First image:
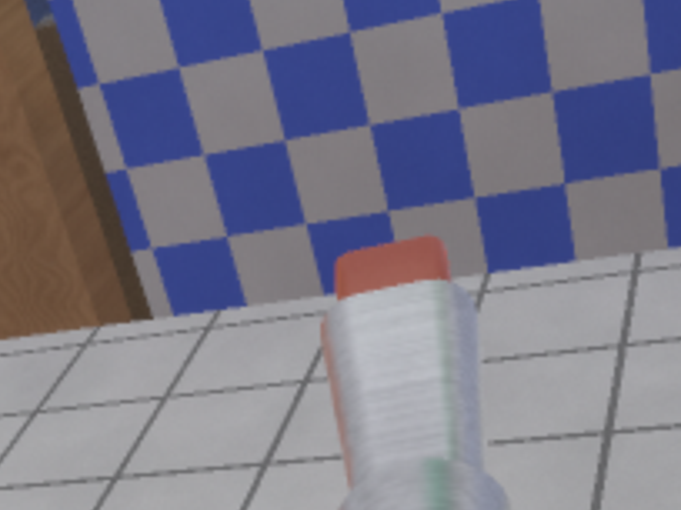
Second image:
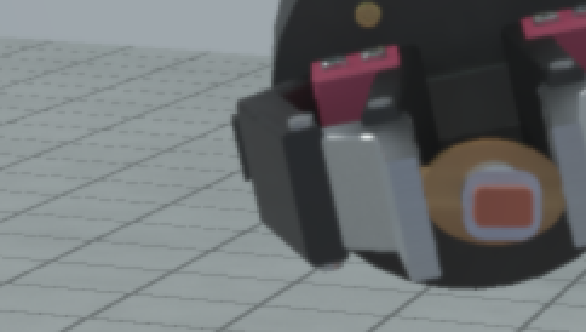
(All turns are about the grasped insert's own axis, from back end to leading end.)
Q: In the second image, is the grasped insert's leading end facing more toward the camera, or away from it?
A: Toward
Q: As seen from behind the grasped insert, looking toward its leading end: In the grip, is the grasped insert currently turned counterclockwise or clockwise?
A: Counterclockwise
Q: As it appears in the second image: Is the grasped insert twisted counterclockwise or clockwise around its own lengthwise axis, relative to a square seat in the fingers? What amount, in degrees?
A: Clockwise, 12 degrees
